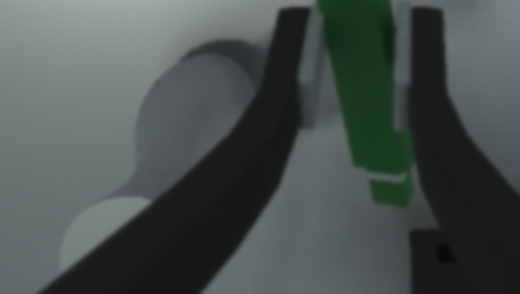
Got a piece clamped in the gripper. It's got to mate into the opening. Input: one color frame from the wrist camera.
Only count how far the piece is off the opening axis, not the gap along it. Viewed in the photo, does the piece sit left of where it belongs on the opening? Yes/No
Yes
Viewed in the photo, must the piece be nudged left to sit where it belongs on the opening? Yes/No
No
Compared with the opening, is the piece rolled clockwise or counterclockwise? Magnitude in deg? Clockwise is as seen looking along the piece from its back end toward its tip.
Clockwise, 24 degrees
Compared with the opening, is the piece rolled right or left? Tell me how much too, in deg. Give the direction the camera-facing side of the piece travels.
Left, 24 degrees
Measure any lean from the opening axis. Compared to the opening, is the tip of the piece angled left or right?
Right.
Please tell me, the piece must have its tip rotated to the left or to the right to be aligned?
To the left.
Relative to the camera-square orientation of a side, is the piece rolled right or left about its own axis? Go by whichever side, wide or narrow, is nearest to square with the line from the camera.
Left
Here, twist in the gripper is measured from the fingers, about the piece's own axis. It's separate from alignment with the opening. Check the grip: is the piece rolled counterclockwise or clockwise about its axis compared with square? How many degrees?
Clockwise, 20 degrees
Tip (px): (394, 197)
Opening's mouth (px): (455, 252)
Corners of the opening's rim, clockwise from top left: (435, 244), (473, 243), (476, 261), (437, 262)
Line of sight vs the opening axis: 48 degrees
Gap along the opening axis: 8.8 mm
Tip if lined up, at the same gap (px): (456, 195)
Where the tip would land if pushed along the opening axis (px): (395, 254)
